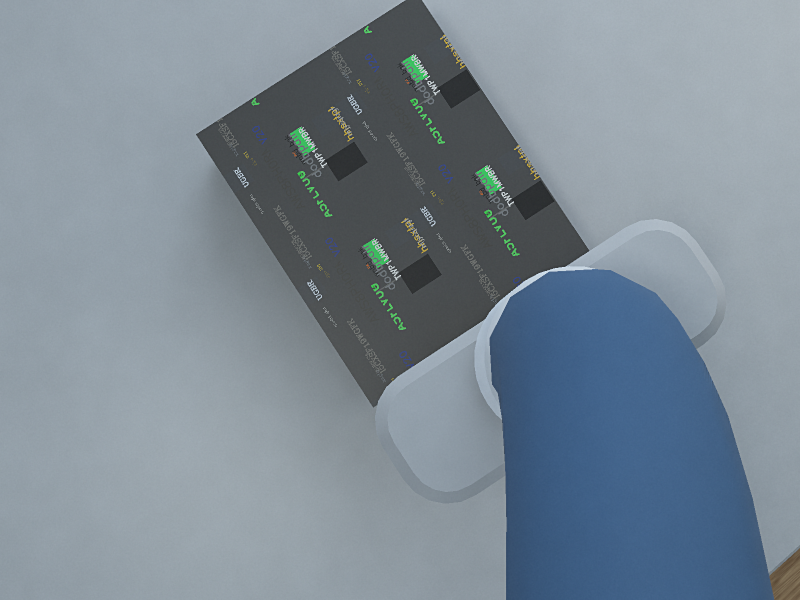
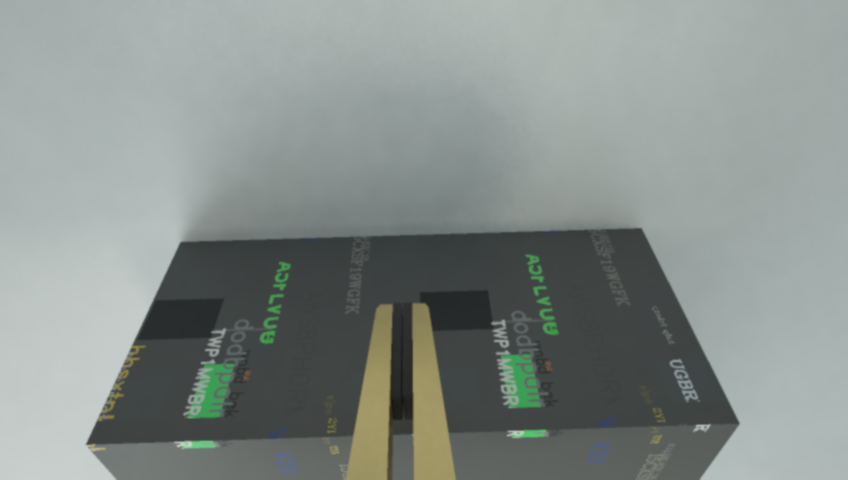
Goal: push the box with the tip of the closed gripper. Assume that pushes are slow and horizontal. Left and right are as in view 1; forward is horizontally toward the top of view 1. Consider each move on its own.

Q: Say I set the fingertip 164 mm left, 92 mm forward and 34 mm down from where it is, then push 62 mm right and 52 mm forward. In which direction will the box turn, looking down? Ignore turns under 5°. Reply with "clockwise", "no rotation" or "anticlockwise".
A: clockwise

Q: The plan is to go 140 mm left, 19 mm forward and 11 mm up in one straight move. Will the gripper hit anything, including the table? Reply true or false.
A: true

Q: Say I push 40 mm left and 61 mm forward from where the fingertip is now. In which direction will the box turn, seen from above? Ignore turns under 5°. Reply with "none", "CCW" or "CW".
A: none

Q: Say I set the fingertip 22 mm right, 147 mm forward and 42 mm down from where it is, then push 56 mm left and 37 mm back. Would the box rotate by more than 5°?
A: No.

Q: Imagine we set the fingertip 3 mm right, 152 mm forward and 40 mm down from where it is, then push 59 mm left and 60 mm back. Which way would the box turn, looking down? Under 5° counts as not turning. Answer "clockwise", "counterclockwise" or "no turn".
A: no turn

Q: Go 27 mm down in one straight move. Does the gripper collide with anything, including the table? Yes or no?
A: No

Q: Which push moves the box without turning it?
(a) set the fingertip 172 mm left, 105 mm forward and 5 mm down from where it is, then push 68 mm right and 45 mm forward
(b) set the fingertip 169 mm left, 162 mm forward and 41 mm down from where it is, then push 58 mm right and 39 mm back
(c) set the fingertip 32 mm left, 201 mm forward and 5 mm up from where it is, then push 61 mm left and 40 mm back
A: (b)

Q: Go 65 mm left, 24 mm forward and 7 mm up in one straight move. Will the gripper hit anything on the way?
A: Yes.

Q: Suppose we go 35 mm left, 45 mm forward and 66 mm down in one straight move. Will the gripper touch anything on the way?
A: Yes

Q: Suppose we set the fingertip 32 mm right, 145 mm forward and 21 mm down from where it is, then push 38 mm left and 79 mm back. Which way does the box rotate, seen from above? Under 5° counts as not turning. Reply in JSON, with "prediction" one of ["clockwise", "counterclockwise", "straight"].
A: {"prediction": "clockwise"}

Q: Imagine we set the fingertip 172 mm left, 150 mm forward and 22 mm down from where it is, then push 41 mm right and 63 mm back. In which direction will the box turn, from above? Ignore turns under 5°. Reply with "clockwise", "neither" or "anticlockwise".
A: anticlockwise

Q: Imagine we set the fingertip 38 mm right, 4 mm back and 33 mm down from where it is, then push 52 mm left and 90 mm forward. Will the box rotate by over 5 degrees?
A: Yes

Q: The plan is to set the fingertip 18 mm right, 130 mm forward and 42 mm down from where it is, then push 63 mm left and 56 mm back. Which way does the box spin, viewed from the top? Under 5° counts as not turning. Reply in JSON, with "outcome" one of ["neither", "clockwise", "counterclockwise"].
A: {"outcome": "clockwise"}
